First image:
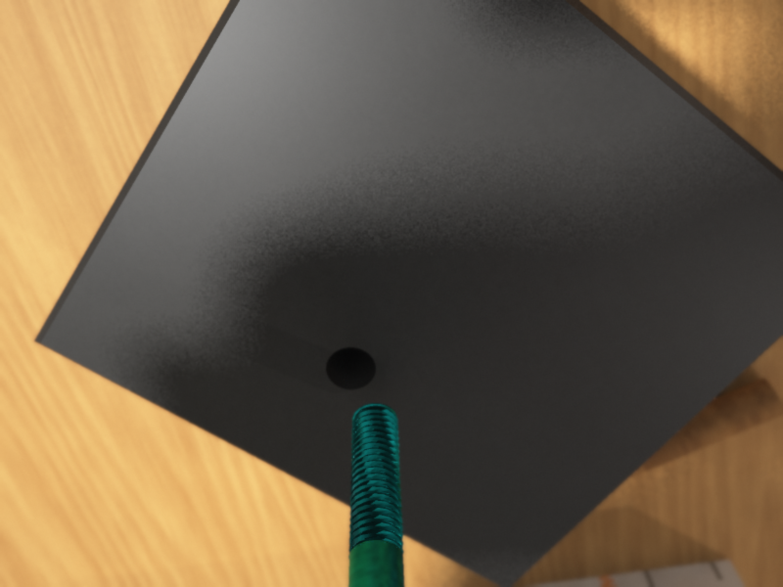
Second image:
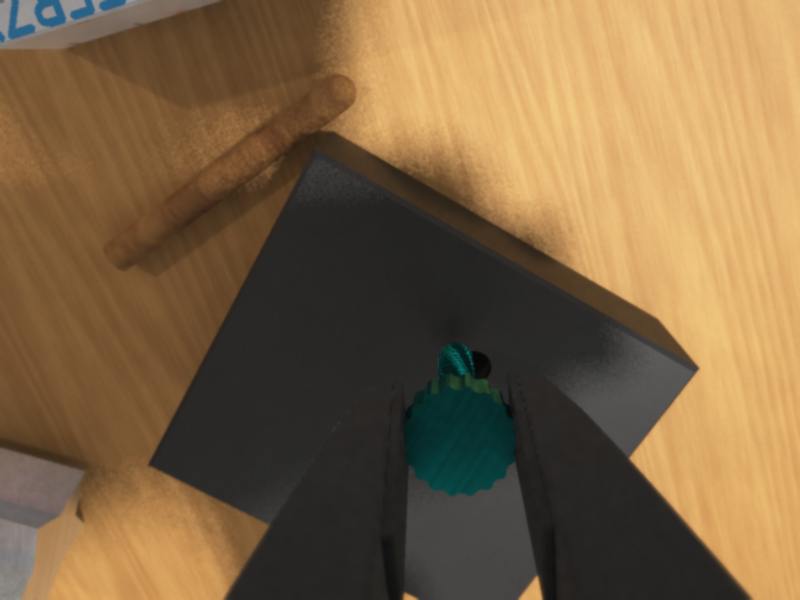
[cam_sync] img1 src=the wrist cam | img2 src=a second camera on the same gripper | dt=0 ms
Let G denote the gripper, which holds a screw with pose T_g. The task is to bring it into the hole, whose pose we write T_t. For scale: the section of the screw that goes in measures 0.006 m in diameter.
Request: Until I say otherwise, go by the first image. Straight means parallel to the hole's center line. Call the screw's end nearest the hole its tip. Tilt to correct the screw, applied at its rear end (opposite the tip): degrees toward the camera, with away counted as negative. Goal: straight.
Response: 9°
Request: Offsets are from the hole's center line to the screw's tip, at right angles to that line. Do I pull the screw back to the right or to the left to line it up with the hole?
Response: left
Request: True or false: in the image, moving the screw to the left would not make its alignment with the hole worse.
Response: True
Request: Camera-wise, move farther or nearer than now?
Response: Nearer
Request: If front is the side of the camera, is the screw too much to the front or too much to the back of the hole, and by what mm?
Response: Too much to the back, 4.3 mm.
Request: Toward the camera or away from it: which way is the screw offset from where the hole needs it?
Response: Away
